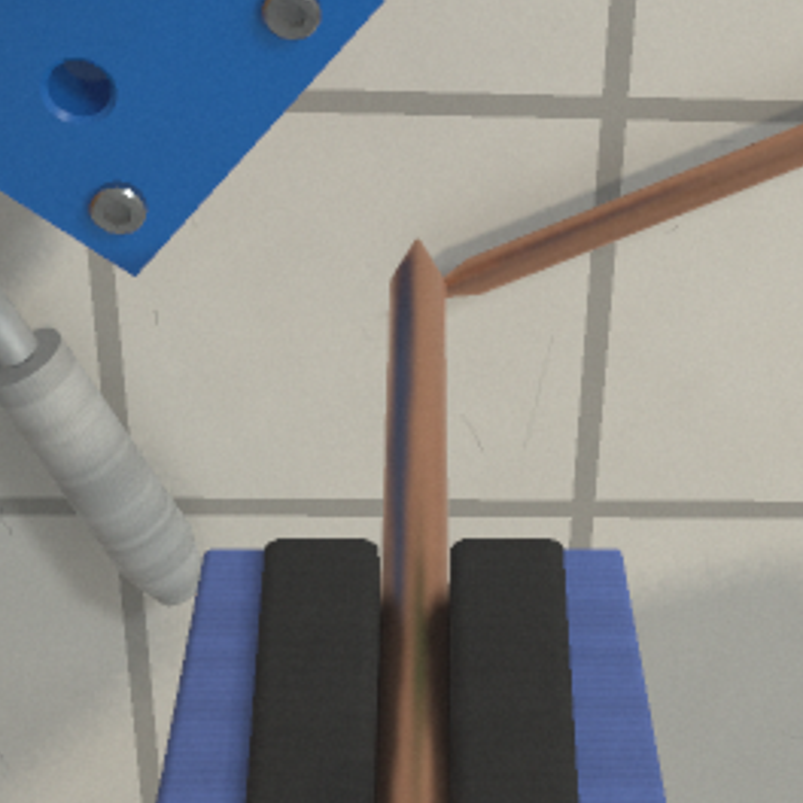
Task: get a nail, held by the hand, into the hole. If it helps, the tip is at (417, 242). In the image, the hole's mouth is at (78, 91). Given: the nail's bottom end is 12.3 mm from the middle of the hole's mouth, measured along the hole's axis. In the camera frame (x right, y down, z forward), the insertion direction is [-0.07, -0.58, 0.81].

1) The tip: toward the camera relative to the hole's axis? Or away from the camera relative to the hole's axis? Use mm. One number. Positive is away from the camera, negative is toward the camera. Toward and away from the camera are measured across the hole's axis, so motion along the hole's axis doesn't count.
+2

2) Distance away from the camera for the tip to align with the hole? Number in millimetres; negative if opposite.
-2

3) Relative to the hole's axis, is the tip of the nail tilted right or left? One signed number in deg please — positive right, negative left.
+0.1
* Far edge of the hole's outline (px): (76, 118)
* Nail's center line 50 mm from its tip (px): (414, 659)
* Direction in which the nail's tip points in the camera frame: [-0.07, -0.58, 0.81]
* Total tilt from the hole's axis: 0.1 deg
